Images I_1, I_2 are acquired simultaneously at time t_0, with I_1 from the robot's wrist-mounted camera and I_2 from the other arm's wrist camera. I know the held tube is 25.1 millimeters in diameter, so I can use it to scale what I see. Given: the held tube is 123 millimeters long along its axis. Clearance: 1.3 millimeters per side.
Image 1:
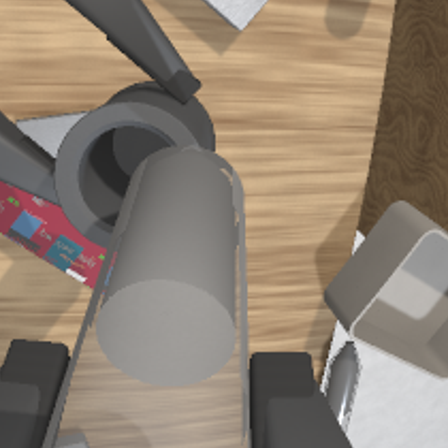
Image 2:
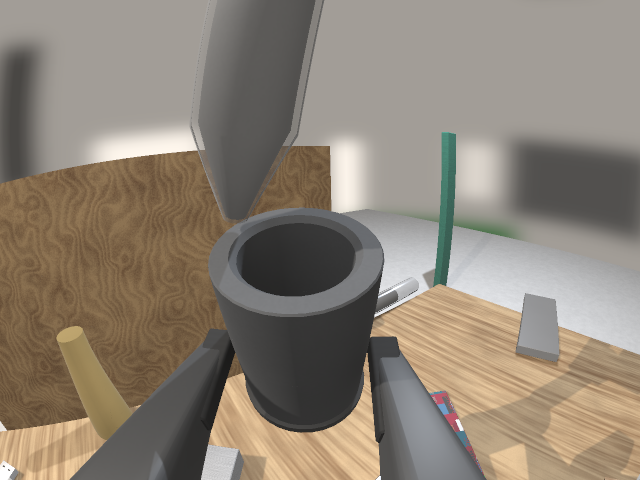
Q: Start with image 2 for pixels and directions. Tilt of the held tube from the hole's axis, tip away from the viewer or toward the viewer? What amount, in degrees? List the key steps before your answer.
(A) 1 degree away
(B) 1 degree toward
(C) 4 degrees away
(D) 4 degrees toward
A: If it were straight, the held tube would be seen about 62° from end-on
It's seen about 66° from end-on
Its tail end leans 66 - 62 = 4° away from the viewer, so its tip points toward the viewer
So: D

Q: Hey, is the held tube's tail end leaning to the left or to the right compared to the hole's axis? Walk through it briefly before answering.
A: Tip at (235, 218)
50 mm back along its center line: (263, 12)
If it were straight, that would be at (214, 8)
The difference has a component of 48.3 px to the right
At about 4.73 px/mm, that's 48.3 / 4.73 = 10.2 mm
Its tail end leans asin(10.2 / 50) = 12° that way, so its tip points to the left
So: right

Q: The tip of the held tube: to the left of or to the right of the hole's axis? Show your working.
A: Tip at (235, 218), hole at (295, 248)
Gap along the axis ≈ 3.2 mm
Pushed straight in, it lands at (237, 229)
Its miss has a component of 55.2 px to the left
Scale that way ≈ 4.12 px/mm
Offset = 55.2 / 4.12 = 13.4 mm
So: left

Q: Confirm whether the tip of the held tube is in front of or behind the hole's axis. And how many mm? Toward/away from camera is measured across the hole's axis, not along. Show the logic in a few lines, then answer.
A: Image 2: tip at (235, 218), hole at (295, 248)
Image 1: tip at (192, 157), hole at (129, 180)
Let g be the gap along the axis, d the offset away from image 2's camera, and s the offset to the right in image 2
s ≈ -13.4 mm
In image 2 it looks 8.4 mm out along the axis: 0.81 g + 0.58 d + 0.07 s = 8.4
In image 1 it looks 9.9 mm across the axis (right is positive): 0.99 d + 0.12 s = 9.9
Solving: g = 3.2 mm, d = 11.6 mm
So: behind, 11.6 mm
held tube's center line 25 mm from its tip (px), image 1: (185, 204)
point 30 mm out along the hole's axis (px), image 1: (108, 211)
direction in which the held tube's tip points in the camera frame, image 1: [0.06, -0.39, 0.92]
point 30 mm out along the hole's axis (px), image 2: (289, 113)
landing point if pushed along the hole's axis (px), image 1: (192, 154)
